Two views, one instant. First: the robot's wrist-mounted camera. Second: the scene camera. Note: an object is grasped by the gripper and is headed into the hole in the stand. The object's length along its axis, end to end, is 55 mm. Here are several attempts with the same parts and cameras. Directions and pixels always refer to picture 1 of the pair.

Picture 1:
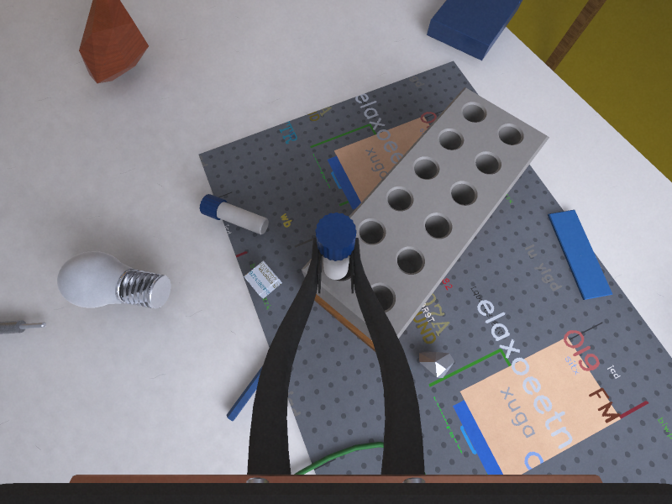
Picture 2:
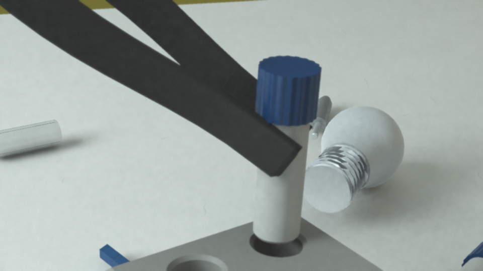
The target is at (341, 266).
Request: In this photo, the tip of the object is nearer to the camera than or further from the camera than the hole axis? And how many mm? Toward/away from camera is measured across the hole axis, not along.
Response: nearer, 2 mm
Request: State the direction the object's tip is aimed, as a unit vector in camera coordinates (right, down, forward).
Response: [0.00, 0.35, 0.94]
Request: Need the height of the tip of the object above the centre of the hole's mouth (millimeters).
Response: 1 mm

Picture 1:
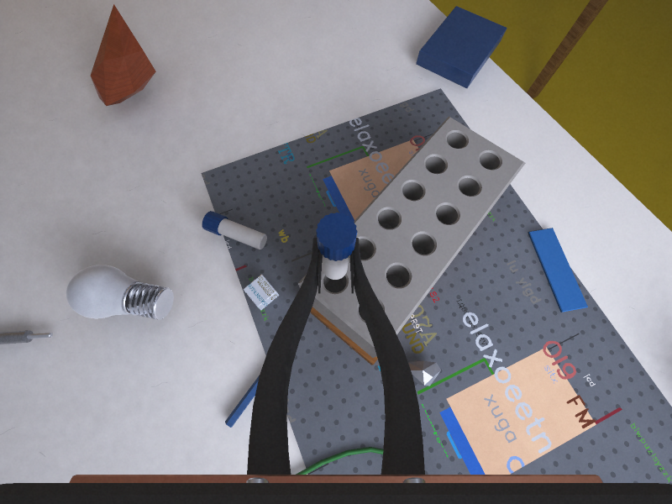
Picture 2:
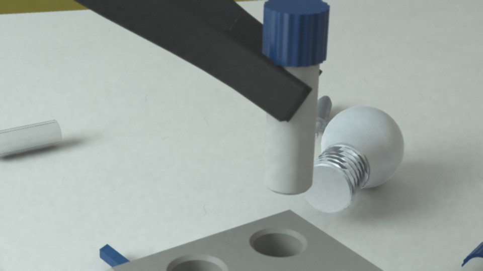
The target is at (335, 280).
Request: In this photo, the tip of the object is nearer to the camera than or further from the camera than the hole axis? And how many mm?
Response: further, 2 mm
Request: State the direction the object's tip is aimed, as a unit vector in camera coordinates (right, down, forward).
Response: [-0.01, 0.35, 0.94]
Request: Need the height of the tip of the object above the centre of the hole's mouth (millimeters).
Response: 20 mm

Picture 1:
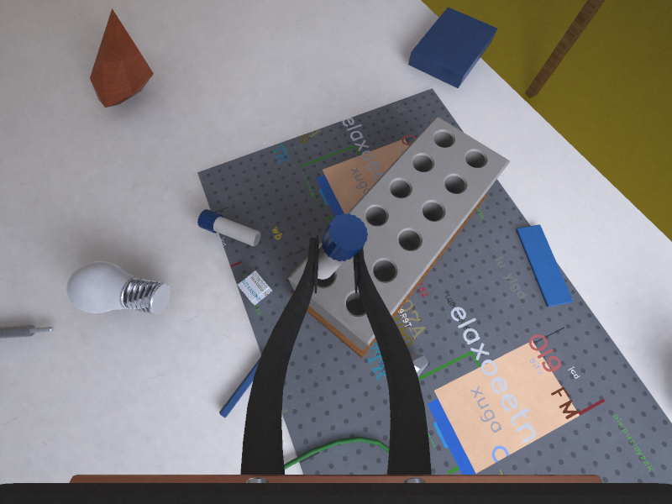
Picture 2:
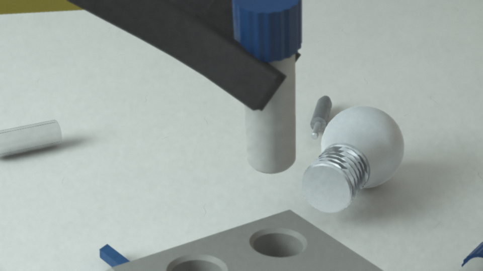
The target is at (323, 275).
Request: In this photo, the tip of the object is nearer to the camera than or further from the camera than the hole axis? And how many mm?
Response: nearer, 3 mm
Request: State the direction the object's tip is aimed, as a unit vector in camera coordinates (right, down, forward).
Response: [-0.26, 0.33, 0.91]
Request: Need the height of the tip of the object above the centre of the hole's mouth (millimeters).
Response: 28 mm

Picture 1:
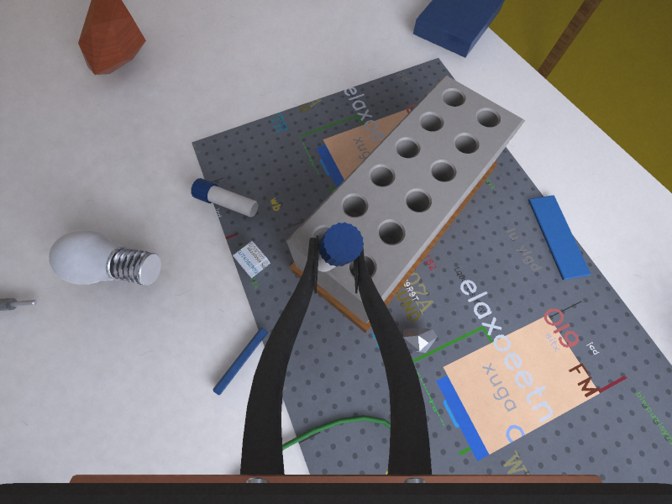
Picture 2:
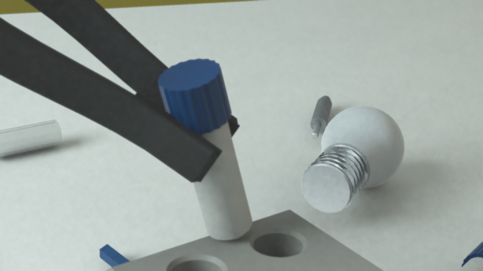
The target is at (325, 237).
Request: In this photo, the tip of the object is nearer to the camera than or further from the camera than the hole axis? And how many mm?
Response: nearer, 15 mm
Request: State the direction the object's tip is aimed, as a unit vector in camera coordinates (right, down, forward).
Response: [-0.20, 0.16, 0.97]
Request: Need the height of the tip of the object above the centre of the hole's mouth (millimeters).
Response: 2 mm

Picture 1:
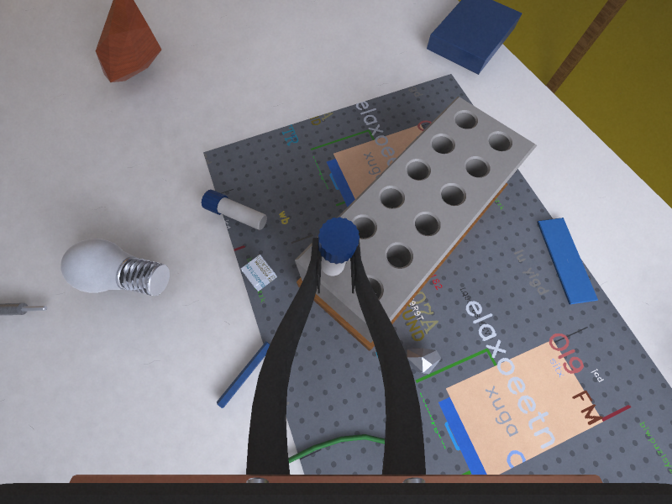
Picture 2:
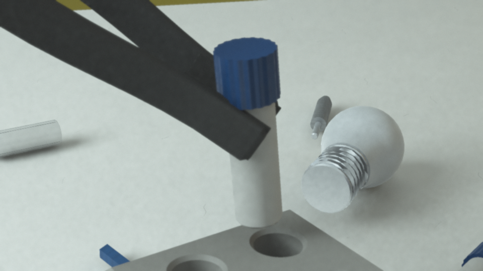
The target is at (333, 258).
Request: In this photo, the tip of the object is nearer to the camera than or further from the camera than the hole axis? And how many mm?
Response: nearer, 6 mm
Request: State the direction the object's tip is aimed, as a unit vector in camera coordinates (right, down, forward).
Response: [-0.06, 0.26, 0.96]
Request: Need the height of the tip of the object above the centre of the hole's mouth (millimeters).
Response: 8 mm
